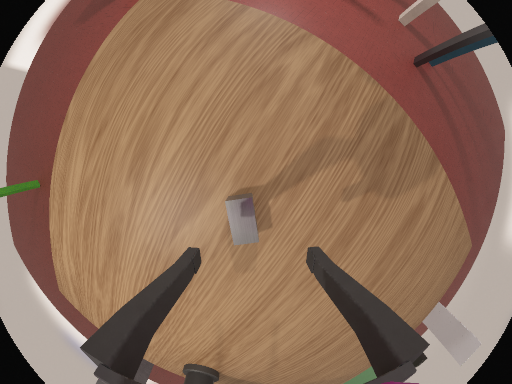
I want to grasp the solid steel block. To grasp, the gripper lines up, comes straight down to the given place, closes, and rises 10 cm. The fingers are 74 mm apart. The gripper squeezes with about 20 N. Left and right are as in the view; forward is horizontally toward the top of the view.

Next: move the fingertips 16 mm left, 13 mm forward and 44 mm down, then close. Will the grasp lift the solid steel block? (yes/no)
no

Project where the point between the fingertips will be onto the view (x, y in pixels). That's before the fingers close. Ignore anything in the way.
[235, 218]

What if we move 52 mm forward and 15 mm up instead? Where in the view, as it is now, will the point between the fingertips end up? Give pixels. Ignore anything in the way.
[253, 182]

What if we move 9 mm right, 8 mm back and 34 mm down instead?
[264, 244]
